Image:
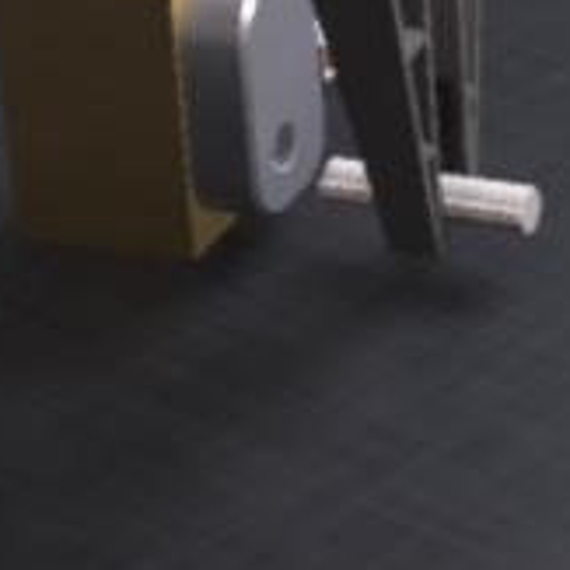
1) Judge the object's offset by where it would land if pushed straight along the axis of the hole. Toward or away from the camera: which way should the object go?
Toward the camera
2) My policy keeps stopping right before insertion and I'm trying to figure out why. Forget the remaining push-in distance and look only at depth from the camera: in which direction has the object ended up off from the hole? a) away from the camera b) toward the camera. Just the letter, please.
a
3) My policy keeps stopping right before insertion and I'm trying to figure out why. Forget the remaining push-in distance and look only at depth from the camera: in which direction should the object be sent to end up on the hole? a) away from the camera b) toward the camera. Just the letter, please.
b
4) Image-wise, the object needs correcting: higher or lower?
Higher
